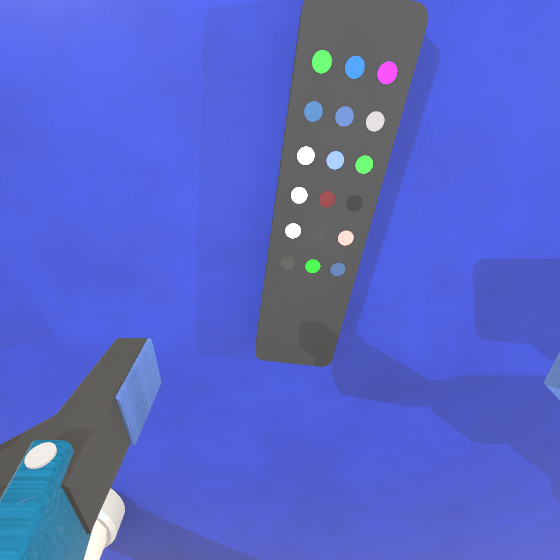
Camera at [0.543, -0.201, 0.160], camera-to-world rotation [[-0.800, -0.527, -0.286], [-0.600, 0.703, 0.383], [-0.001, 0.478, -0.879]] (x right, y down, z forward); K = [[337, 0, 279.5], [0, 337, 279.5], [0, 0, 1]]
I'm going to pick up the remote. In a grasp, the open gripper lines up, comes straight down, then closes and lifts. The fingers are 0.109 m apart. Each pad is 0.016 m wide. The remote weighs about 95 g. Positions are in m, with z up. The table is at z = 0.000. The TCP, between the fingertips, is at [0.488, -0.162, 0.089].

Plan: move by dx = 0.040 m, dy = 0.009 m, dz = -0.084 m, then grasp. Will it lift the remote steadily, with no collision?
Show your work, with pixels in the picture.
Open fingertips: [129, 209] and [361, 209]
Their height above the table: 0.005 m
Way in: a finger hits the remote at [366, 234].
Answer: No.
